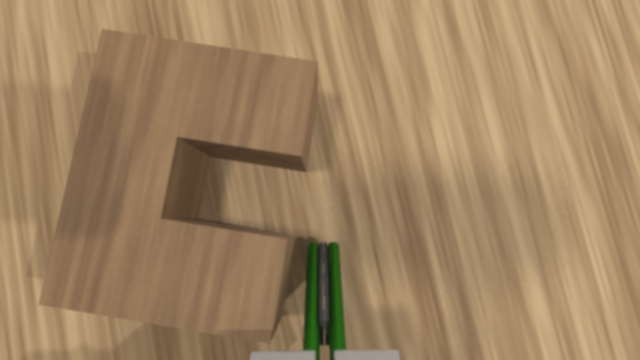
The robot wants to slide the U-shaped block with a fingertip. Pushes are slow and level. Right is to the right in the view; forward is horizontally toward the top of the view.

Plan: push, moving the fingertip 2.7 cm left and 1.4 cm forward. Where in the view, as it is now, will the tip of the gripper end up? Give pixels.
(240, 211)

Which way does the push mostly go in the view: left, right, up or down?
left

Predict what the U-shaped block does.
It slides along with almost no turn.
